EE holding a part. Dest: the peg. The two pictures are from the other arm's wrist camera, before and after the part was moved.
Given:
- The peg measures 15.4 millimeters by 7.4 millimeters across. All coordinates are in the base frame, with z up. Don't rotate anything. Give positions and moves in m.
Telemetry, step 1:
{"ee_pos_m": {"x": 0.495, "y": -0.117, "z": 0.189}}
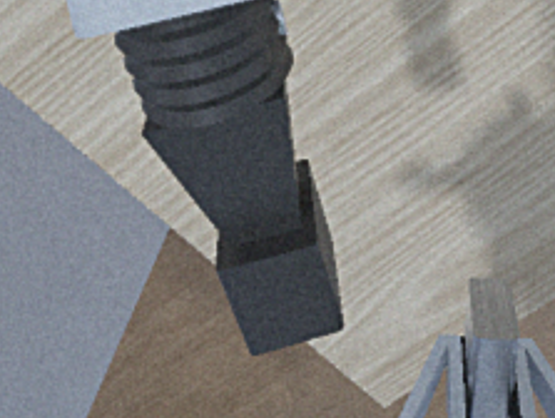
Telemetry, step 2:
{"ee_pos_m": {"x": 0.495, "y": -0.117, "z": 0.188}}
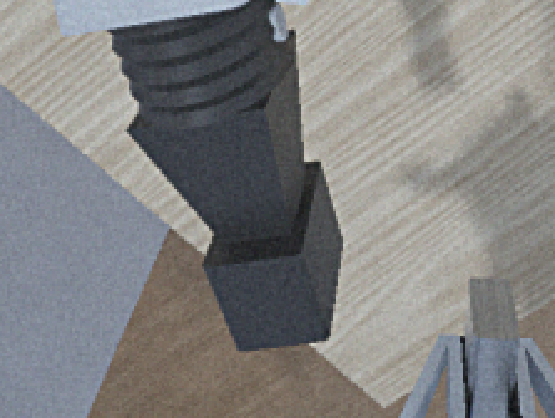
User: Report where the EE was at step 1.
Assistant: {"x": 0.495, "y": -0.117, "z": 0.189}
